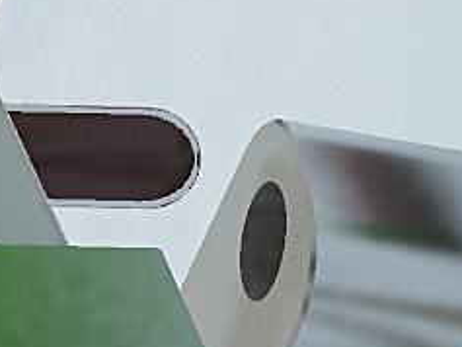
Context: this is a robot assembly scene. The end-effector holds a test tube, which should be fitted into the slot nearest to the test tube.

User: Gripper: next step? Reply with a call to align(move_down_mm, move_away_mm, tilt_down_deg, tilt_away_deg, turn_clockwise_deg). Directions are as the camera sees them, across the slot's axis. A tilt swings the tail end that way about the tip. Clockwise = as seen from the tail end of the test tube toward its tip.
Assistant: align(8.8, -0.5, -8, -3, 0)
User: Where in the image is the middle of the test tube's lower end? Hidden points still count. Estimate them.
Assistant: (199, 159)
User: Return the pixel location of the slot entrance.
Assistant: (262, 241)
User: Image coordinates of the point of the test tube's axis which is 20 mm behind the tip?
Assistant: (40, 155)
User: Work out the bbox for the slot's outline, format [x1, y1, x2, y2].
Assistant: [239, 181, 286, 301]
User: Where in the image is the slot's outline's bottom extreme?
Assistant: (252, 300)
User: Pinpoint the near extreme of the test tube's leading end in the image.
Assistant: (201, 159)
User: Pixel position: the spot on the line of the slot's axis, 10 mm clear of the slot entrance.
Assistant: (184, 227)
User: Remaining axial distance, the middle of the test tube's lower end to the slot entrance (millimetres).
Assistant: 9.4 mm
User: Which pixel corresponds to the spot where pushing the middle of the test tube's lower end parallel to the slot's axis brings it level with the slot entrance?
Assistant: (271, 171)
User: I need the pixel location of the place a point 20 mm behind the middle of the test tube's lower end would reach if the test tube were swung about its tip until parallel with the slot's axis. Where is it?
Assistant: (44, 132)
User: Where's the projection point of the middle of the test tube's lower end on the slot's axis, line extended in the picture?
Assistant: (189, 228)
